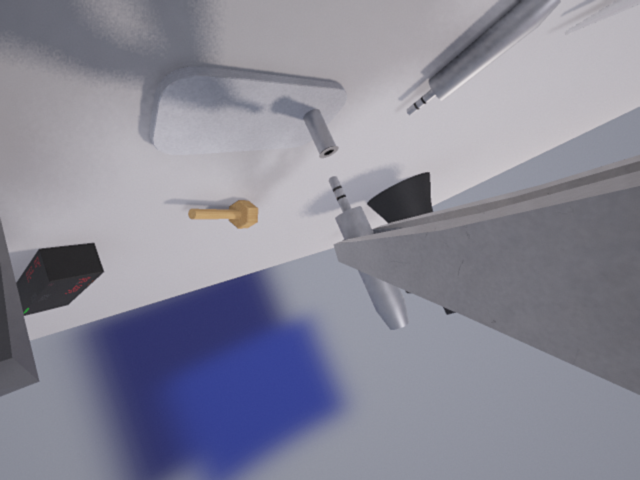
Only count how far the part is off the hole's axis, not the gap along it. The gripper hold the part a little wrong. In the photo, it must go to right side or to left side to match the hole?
Right side

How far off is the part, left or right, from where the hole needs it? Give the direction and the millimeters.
3 mm left

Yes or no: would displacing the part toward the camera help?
Yes
